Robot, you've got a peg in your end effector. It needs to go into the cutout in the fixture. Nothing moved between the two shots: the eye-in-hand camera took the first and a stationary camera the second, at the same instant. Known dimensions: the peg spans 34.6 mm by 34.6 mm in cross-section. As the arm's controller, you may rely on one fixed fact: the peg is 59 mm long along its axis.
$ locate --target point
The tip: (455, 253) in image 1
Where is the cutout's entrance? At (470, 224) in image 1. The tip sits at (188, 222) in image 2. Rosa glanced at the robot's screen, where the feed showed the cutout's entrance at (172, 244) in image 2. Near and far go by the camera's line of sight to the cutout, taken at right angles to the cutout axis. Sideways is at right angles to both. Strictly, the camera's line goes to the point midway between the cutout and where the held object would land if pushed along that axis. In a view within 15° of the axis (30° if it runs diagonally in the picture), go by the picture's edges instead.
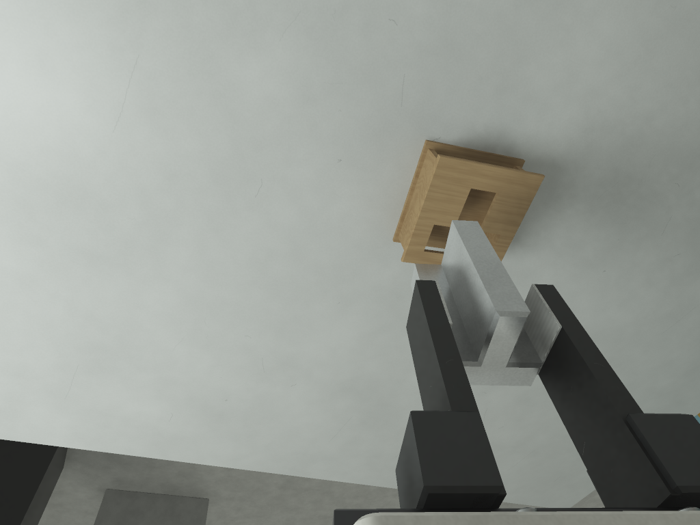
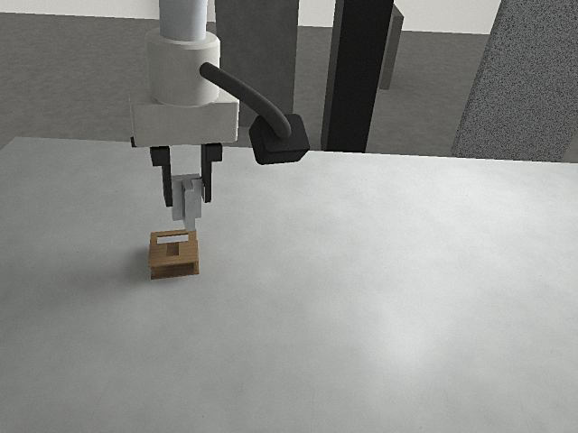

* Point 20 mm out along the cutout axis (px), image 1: (485, 244)
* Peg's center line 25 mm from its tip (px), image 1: (470, 288)
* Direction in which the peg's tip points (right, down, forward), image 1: [-0.04, -0.57, 0.82]
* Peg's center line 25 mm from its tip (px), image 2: (187, 206)
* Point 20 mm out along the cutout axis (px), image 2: (170, 233)
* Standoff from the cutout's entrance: 36.0 mm
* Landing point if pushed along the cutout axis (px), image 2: (191, 244)
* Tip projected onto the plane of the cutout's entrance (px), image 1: (431, 215)
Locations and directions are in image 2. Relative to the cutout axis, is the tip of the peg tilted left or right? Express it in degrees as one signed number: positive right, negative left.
-5.1
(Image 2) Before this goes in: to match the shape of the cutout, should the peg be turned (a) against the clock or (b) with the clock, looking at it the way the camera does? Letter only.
b
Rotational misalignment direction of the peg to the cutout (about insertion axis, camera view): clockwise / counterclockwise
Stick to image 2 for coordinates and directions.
counterclockwise
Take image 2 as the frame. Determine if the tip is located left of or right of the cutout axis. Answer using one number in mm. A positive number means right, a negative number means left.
+22.6
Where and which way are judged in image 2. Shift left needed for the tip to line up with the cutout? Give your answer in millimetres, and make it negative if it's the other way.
+22.6
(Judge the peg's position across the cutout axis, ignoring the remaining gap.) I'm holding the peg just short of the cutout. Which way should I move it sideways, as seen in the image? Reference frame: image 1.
Right.
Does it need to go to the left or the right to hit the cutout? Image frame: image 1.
right
